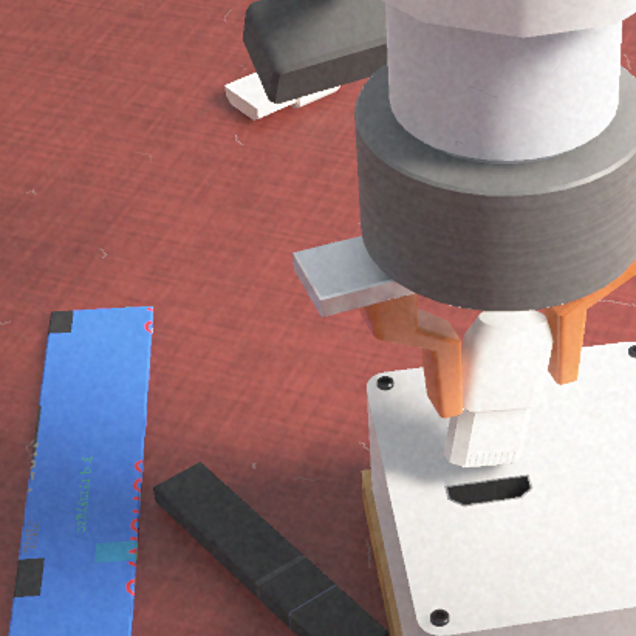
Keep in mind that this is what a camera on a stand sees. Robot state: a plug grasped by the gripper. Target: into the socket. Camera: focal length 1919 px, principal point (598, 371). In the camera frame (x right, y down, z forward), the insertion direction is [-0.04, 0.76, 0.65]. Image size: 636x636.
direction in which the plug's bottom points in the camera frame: [-0.19, 0.87, 0.46]
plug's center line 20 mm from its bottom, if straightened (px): (484, 402)

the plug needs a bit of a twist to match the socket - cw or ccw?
cw
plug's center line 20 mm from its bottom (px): (497, 393)
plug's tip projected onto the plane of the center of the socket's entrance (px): (485, 476)

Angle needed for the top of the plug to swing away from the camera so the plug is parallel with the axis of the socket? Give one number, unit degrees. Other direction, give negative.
-12
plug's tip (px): (485, 458)
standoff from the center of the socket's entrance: 0.64 cm

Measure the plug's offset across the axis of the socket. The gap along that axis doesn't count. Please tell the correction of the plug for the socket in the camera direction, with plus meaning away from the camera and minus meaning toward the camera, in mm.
-5.9 mm

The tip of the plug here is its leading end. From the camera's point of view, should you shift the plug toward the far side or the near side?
The near side
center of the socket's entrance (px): (489, 491)
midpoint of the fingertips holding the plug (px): (502, 386)
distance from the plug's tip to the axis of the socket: 0.60 cm
